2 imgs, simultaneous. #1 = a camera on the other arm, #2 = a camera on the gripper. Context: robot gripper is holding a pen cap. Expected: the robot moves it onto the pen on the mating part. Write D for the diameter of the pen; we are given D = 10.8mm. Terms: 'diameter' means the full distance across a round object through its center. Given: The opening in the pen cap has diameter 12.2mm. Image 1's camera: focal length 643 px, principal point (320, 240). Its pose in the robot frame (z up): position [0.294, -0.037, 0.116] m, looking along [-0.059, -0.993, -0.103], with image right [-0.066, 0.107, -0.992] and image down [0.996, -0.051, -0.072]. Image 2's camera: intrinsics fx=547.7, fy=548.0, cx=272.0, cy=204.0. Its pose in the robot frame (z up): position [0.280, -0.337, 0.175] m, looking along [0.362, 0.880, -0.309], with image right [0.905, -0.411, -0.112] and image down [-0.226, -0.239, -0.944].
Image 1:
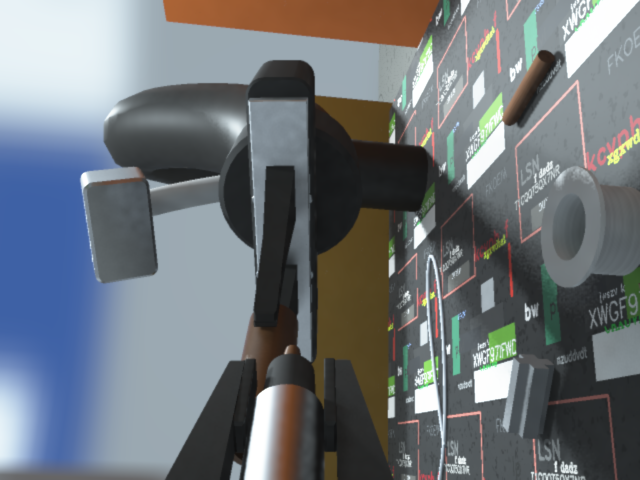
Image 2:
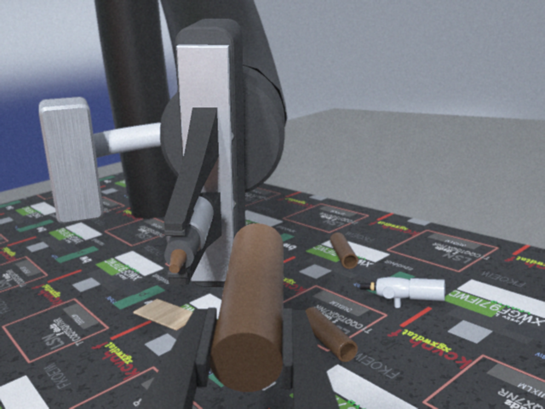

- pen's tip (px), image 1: (292, 351)
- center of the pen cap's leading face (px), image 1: (256, 444)
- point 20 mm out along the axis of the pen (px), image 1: (296, 306)
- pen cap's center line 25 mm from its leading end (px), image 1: (265, 381)
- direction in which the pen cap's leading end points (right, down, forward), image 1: [-0.01, 0.39, -0.92]
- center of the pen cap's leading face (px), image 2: (258, 246)
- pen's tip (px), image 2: (174, 268)
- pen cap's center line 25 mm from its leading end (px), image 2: (253, 289)
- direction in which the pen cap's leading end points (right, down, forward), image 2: [0.02, -0.38, 0.92]
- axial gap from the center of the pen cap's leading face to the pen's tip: 2 mm
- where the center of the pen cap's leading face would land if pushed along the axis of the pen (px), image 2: (258, 243)
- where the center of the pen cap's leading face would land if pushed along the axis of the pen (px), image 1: (256, 449)
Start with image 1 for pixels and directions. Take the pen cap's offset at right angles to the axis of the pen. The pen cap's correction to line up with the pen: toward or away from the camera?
Toward
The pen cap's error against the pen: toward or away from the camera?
Away
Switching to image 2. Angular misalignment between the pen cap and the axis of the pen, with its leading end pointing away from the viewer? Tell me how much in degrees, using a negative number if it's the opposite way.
0
